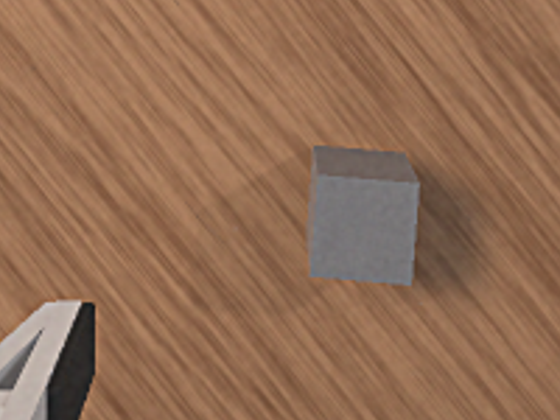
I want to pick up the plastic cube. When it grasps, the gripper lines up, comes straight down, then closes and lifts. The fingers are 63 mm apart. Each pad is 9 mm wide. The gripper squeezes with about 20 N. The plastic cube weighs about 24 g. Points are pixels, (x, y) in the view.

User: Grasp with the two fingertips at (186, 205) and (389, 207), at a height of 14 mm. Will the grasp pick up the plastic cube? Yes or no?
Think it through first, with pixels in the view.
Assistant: Way in: a finger hits the plastic cube at (400, 211).
Answer: No
